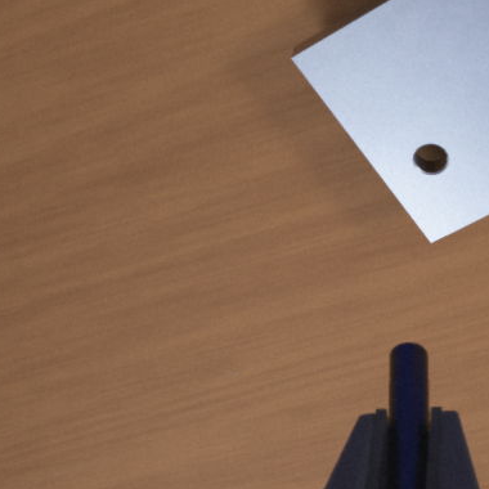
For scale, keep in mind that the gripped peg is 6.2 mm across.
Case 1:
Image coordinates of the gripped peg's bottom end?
x=408, y=356
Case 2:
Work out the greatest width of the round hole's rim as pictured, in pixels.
33 px
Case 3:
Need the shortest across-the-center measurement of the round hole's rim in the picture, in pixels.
28 px
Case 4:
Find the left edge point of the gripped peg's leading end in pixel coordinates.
x=389, y=356
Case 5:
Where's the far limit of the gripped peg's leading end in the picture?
x=408, y=370
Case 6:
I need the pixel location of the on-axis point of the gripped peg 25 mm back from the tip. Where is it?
x=409, y=477
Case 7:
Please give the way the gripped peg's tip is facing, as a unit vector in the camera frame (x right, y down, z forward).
[-0.05, -0.67, 0.74]
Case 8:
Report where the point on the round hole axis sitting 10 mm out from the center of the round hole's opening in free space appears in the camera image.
x=429, y=182
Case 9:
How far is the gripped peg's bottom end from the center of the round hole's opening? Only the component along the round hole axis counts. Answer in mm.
85 mm
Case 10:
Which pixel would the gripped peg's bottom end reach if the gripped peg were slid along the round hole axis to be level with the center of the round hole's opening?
x=424, y=101
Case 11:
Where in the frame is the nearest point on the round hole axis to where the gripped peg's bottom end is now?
x=418, y=422
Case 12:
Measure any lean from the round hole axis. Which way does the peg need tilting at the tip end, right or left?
Right
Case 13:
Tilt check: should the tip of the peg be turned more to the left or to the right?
right
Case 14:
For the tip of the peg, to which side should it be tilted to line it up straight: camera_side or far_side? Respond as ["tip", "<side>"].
["tip", "far_side"]
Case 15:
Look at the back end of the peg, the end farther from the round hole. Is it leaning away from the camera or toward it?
Away
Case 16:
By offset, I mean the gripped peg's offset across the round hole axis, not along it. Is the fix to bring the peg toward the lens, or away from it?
Away from the lens, 15 mm.
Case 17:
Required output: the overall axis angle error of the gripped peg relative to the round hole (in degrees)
3.0°
